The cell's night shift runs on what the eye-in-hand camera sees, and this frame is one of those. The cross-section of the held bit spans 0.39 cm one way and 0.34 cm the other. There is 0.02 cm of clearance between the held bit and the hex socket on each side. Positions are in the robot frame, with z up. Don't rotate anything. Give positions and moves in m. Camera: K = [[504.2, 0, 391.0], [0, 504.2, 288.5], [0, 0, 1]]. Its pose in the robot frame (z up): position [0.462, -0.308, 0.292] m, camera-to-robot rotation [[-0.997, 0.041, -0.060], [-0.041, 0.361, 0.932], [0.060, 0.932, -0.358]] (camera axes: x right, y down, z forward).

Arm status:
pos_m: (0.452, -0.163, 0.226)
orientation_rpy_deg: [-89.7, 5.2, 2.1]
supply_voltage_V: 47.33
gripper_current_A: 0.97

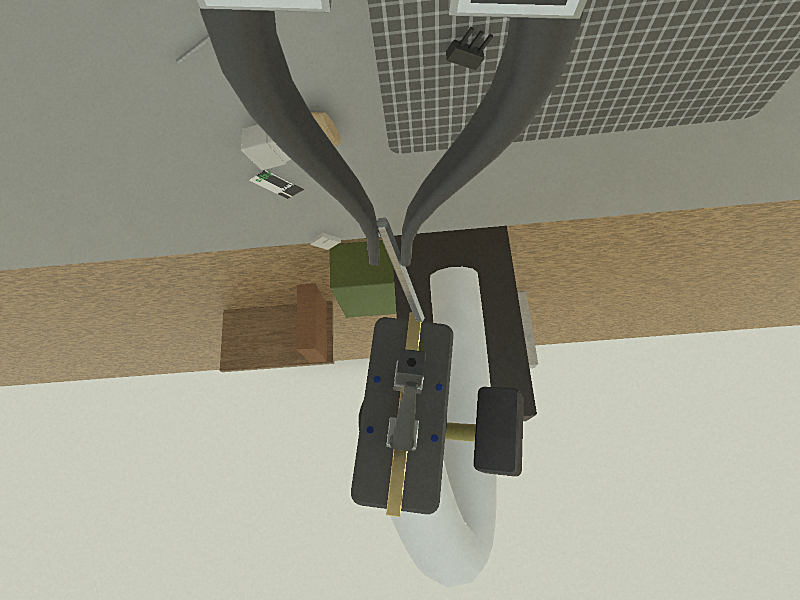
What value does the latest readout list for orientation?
[-89.7, 5.2, 2.1]
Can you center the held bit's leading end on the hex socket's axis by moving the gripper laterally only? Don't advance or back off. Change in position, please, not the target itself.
(0.004, 0.000, 0.015)
